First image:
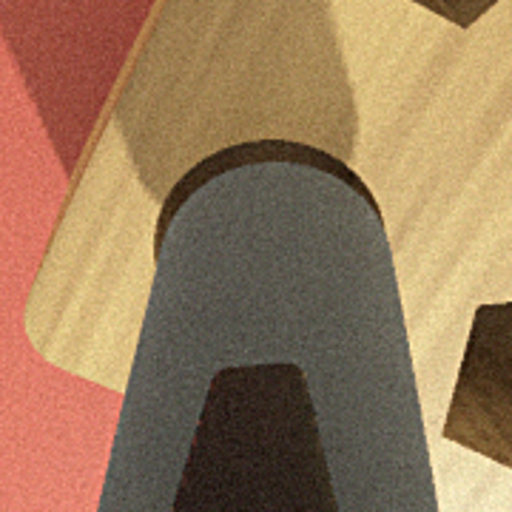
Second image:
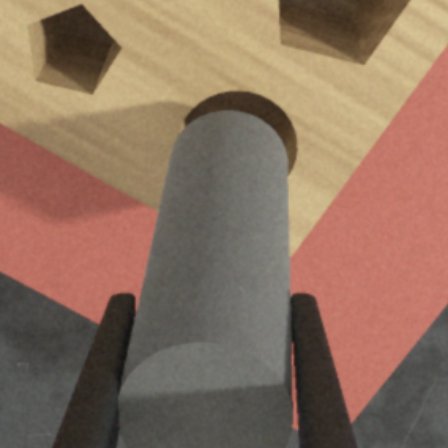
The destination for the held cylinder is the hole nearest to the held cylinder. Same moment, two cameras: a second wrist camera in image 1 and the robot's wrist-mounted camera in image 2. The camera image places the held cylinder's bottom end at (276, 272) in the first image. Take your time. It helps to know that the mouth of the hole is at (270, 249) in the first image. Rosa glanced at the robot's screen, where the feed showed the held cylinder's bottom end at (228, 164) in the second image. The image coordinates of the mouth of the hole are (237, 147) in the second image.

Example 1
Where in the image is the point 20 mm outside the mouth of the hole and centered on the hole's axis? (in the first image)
(273, 328)
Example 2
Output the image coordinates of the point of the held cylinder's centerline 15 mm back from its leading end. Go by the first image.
(274, 333)
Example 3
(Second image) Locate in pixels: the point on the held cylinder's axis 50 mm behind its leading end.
(215, 301)
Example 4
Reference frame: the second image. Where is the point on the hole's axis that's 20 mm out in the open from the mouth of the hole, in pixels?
(236, 188)
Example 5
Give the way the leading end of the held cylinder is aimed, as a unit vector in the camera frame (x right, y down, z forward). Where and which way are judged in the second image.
[0.03, -0.37, 0.93]
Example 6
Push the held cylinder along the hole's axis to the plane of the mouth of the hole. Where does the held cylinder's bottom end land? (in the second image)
(229, 145)
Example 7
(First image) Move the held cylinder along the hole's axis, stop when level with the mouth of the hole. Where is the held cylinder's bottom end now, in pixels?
(274, 235)
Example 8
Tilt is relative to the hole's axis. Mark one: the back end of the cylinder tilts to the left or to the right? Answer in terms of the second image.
left
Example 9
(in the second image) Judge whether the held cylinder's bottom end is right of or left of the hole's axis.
Left
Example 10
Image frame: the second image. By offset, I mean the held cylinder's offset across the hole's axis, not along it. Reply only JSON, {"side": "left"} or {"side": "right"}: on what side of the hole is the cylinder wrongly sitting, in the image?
{"side": "left"}
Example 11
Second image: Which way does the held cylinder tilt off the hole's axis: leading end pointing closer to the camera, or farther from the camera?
Closer
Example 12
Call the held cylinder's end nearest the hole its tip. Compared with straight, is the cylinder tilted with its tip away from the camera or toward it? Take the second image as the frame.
It's tilted with its tip toward the camera.
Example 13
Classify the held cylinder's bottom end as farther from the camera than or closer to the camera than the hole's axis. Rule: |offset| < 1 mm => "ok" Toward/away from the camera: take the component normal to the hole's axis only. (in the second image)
ok
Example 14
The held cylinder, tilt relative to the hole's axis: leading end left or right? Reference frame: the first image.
Right
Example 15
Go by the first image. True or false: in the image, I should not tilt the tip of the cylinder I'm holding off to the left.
False
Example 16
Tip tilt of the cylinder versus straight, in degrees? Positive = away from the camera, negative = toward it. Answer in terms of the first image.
+2°
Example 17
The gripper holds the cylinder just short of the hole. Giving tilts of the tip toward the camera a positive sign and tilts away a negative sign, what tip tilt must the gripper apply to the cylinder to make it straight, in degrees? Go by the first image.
+2°
